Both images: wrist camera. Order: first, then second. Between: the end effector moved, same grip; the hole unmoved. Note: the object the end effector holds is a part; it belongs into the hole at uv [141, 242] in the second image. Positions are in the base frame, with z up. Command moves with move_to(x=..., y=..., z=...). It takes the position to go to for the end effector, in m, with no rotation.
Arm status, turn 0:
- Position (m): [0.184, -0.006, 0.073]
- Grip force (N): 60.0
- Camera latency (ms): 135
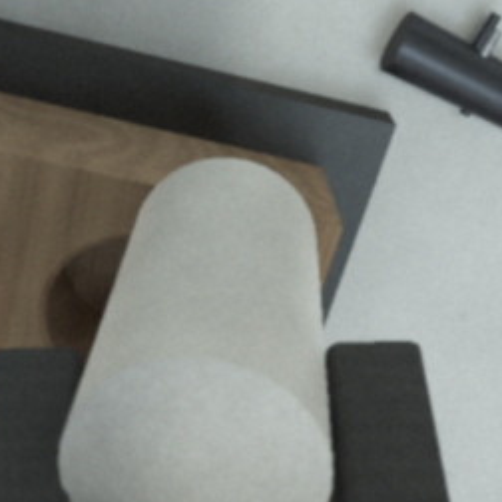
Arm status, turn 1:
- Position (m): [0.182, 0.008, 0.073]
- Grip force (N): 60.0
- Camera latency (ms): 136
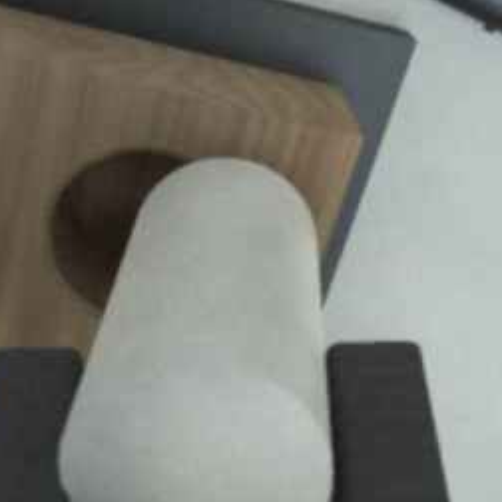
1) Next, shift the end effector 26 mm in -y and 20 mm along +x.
move_to(x=0.202, y=-0.018, z=0.073)

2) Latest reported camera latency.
136 ms
